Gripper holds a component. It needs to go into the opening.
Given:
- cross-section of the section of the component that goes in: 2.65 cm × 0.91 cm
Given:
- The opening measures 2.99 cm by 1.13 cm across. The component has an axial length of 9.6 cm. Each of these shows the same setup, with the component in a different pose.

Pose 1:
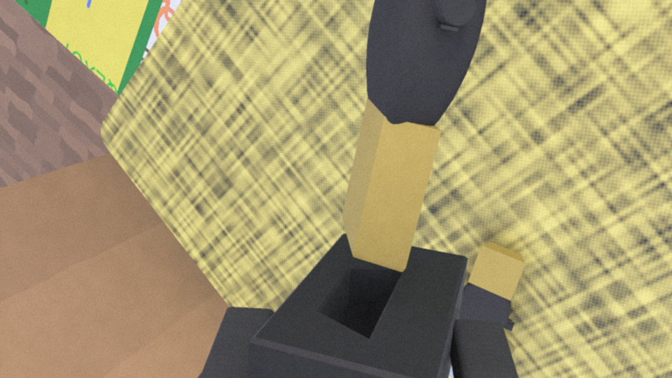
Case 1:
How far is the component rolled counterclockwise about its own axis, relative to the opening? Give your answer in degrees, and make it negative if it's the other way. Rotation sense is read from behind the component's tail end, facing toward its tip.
25
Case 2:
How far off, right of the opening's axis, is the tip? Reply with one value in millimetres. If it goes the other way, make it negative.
0
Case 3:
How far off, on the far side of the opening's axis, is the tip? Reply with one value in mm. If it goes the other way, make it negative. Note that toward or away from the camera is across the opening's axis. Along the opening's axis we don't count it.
0
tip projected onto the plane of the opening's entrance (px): (363, 293)
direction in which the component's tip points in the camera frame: [-0.20, 0.94, 0.29]

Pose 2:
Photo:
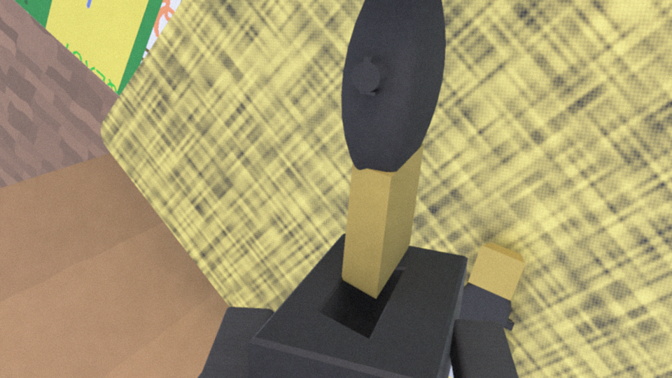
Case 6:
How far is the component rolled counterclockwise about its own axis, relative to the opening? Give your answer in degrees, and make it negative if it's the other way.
-3
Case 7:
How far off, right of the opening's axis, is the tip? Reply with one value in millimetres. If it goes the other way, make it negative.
2
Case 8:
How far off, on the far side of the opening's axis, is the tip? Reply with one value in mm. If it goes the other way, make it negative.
11
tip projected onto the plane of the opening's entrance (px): (374, 269)
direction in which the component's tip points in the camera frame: [-0.08, 0.93, 0.36]

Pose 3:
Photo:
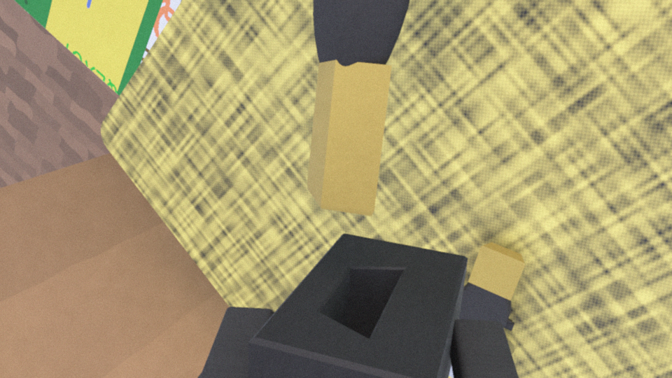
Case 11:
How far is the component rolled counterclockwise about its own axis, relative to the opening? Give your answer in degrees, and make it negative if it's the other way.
29
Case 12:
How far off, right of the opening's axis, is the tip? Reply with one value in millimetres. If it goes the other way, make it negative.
-7
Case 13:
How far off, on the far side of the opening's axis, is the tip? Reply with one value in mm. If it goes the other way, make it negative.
2
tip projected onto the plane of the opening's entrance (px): (329, 285)
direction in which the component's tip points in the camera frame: [-0.11, 0.98, 0.17]

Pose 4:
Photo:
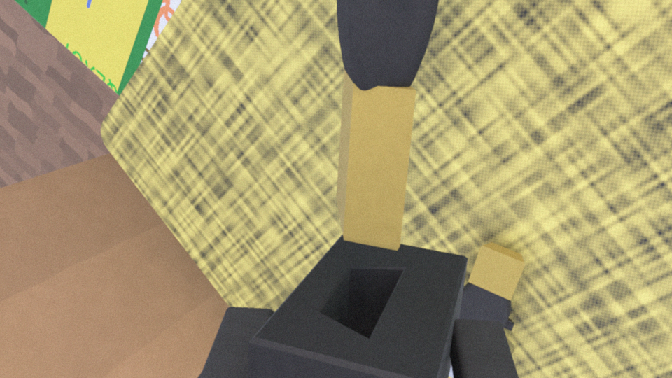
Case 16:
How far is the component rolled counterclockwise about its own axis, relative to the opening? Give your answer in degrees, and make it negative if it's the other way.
22
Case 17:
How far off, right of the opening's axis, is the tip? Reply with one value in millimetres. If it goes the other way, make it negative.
-1
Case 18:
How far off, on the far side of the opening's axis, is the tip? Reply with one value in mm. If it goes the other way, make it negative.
-6
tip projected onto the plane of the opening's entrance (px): (356, 307)
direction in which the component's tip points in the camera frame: [-0.06, 0.95, 0.31]

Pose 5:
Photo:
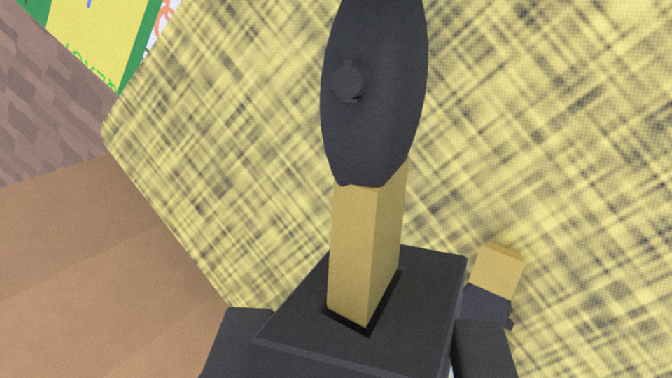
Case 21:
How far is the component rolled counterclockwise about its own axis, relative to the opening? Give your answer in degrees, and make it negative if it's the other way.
0
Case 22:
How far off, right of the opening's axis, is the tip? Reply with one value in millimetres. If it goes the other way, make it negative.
0
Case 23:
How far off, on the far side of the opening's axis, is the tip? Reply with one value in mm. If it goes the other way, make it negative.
0
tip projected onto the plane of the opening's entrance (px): (362, 292)
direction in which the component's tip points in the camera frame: [-0.06, 0.95, 0.31]

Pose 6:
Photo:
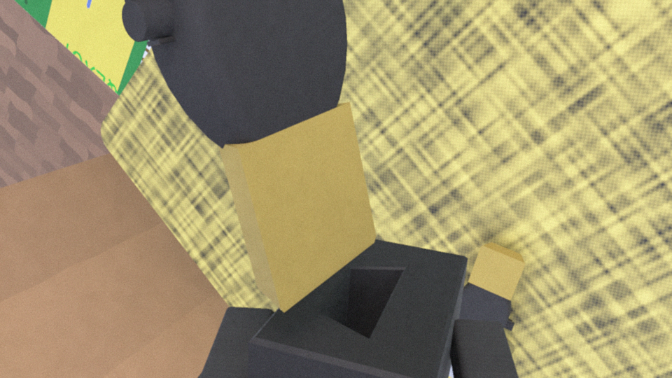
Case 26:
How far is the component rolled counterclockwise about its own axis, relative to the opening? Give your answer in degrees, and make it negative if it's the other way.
-19
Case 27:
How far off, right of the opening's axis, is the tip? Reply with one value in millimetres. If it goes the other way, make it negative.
-9
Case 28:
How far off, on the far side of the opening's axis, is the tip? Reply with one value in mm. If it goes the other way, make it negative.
-15
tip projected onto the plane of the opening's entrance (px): (311, 329)
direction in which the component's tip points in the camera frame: [0.20, 0.93, 0.30]

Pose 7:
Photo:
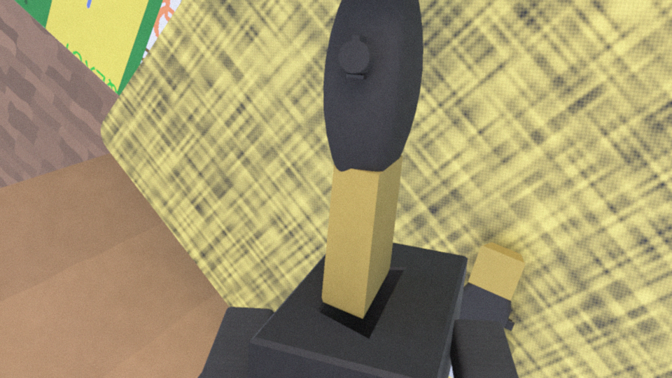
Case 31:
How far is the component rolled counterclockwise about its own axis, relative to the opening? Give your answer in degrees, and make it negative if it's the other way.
3
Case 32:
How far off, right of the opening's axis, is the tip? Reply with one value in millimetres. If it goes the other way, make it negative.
-1
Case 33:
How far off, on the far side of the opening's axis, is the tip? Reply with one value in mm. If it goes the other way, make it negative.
-2
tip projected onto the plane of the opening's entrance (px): (355, 296)
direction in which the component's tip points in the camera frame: [-0.09, 0.97, 0.21]

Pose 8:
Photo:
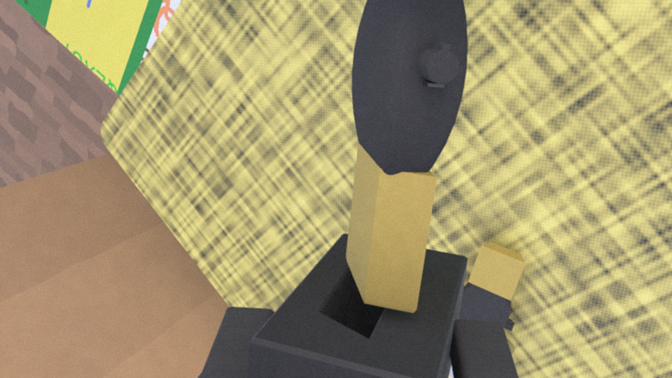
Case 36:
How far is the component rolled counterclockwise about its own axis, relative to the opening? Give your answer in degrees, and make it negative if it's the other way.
28
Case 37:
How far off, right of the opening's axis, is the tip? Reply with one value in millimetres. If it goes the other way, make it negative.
2
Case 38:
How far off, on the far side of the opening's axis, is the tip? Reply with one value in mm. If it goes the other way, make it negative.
0
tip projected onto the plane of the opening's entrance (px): (374, 294)
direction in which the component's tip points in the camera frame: [-0.10, 0.95, 0.30]
